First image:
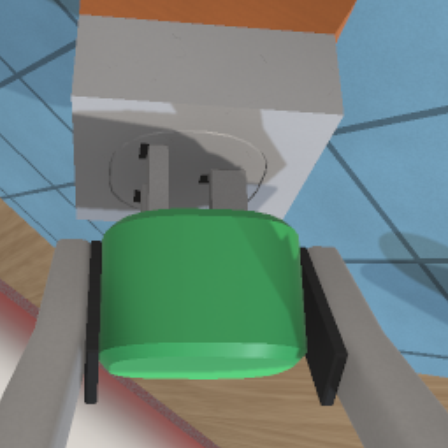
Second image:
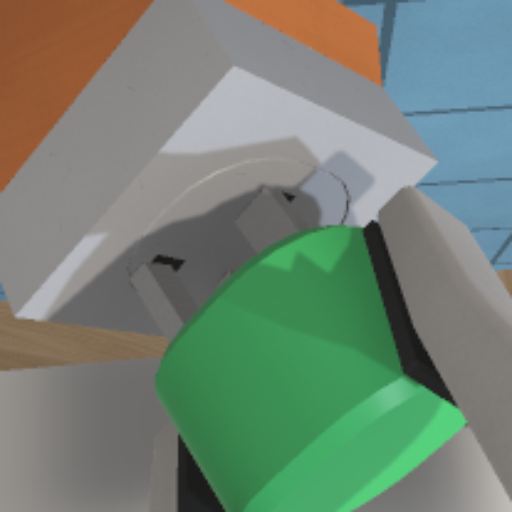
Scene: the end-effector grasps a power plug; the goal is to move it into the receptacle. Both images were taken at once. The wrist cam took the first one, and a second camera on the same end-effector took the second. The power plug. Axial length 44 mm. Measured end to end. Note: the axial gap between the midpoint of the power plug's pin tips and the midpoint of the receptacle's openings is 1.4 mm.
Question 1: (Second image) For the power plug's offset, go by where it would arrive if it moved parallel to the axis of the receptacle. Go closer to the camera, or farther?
Farther.

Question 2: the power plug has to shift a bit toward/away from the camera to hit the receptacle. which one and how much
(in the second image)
away, 6 mm

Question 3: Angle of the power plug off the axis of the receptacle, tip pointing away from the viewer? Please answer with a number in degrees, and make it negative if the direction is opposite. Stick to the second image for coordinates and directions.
-5

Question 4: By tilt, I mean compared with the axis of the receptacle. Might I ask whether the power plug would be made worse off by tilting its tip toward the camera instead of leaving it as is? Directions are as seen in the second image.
Yes

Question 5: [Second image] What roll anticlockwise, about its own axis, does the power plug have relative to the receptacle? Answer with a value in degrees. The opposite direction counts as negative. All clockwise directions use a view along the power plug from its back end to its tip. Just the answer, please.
0

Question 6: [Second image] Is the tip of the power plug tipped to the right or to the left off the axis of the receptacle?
Left

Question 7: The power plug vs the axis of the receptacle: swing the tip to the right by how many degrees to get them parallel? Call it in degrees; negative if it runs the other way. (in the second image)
5
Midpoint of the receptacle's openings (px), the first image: (185, 178)
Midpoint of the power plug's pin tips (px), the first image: (194, 170)
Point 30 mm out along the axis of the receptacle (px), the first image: (185, 298)
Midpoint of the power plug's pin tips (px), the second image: (226, 235)
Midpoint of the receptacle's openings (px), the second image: (243, 240)
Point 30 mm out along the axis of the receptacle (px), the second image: (325, 382)
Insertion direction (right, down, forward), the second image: [-0.43, -0.74, 0.51]
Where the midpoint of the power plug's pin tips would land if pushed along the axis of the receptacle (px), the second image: (223, 228)
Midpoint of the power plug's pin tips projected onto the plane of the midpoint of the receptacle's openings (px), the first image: (194, 165)
